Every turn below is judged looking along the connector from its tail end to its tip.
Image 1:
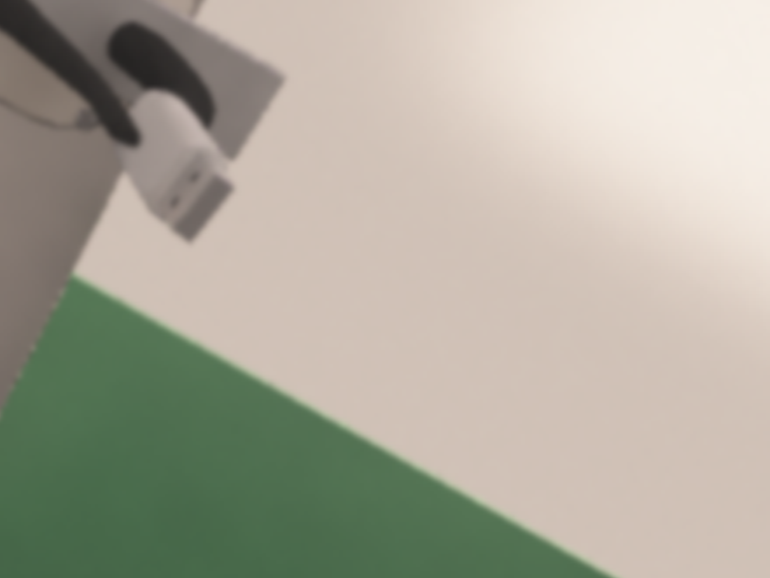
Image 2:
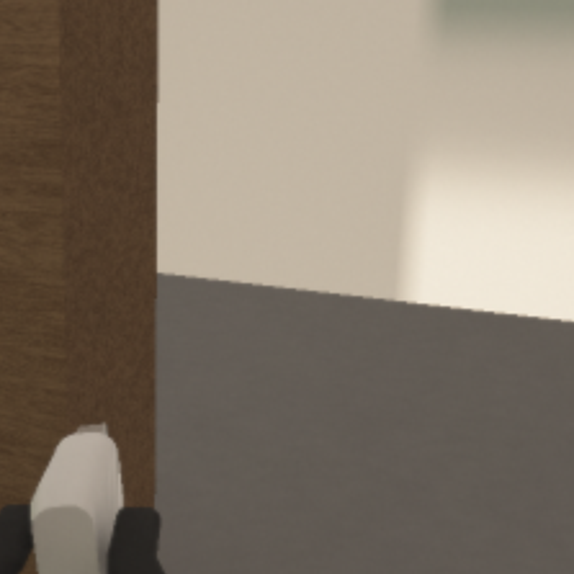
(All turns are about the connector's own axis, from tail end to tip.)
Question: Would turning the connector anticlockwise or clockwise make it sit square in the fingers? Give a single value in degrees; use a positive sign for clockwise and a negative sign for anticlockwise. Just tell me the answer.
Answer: 6.8
